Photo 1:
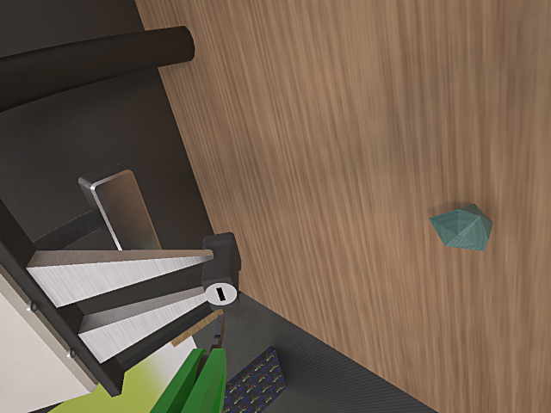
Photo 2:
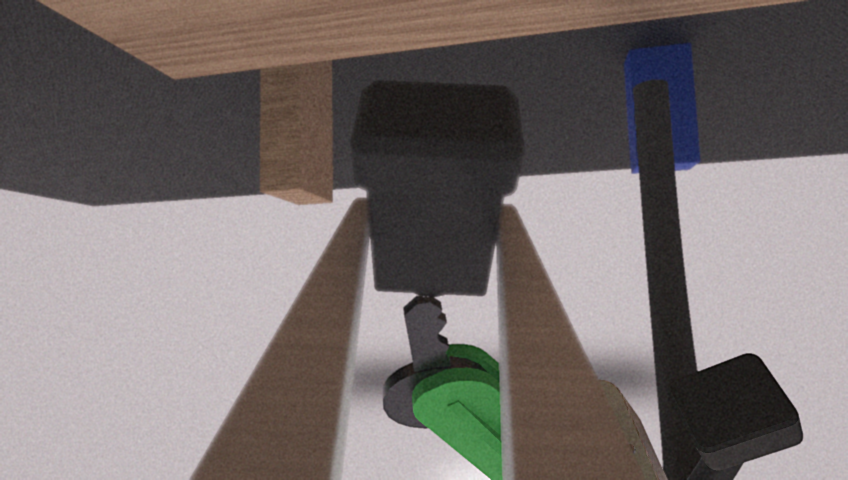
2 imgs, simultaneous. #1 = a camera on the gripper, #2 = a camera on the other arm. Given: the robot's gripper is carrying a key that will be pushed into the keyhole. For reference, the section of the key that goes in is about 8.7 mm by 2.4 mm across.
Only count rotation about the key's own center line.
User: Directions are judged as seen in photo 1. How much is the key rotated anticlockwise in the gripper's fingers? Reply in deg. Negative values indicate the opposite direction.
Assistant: 0.0
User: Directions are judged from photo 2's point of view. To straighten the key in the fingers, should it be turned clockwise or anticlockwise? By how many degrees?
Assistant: 0.0 degrees
